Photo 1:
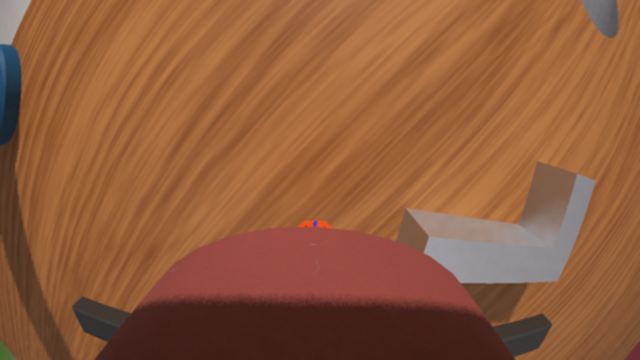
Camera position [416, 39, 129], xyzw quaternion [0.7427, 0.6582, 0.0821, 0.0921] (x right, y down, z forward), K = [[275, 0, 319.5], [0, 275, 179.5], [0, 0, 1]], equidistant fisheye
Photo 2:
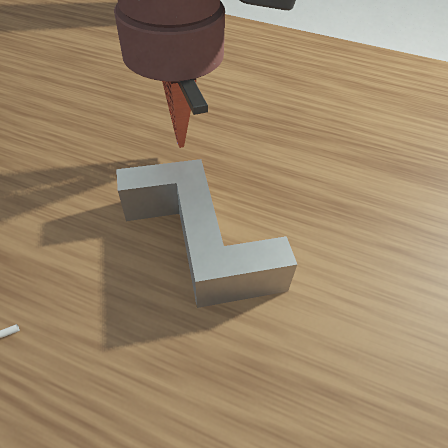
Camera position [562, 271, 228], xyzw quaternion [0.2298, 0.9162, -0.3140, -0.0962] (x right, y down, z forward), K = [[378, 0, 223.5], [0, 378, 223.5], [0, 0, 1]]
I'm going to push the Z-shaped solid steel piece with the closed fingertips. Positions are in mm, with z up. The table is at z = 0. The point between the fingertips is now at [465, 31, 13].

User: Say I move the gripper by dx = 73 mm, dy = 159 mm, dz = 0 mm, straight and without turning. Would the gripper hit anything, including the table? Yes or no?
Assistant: Yes
